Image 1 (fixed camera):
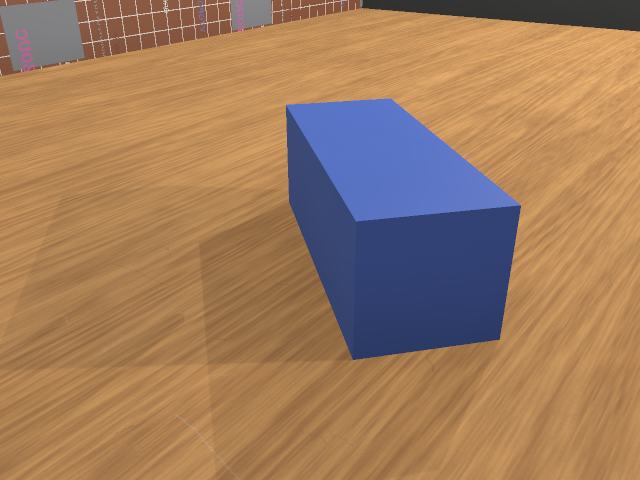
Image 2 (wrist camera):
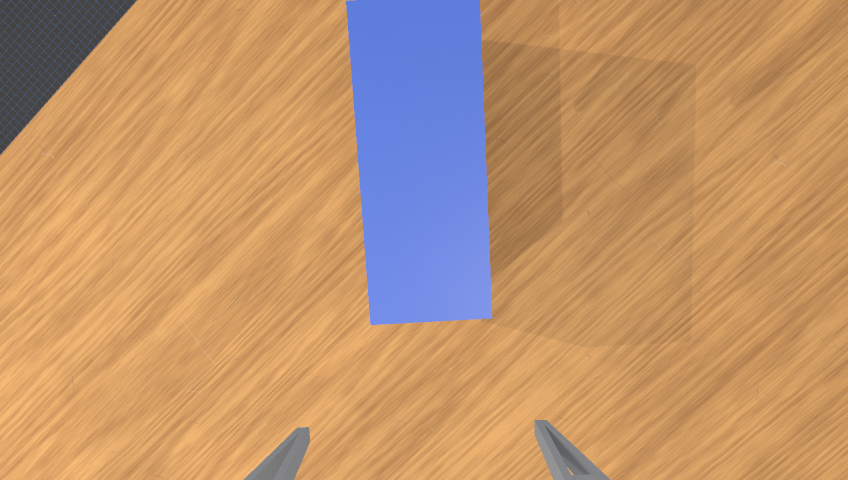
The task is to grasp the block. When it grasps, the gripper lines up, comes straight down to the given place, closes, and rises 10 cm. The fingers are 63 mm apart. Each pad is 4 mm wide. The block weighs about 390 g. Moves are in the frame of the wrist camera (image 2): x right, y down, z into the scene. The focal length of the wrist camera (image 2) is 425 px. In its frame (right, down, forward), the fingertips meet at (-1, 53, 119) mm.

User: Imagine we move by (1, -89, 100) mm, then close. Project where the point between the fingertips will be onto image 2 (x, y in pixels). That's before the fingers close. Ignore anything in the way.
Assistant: (424, 170)

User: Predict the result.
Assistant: It's held firmly, and lifts cleanly.

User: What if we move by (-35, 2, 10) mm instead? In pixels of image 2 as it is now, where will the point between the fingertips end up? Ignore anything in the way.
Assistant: (308, 420)

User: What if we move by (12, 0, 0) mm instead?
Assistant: (463, 431)

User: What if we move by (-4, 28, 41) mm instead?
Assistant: (412, 456)

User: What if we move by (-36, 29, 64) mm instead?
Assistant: (340, 430)

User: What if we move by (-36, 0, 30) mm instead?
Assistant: (320, 392)

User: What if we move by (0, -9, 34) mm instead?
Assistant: (422, 362)

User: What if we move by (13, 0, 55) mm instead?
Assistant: (455, 370)
